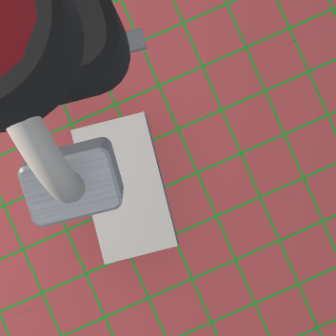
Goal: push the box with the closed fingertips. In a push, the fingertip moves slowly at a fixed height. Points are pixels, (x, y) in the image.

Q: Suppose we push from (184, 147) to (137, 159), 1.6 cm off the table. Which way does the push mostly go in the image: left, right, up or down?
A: left

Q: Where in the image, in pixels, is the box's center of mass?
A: (126, 188)

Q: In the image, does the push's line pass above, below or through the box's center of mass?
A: Above it

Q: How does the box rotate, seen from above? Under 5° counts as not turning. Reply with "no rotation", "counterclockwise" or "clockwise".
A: counterclockwise
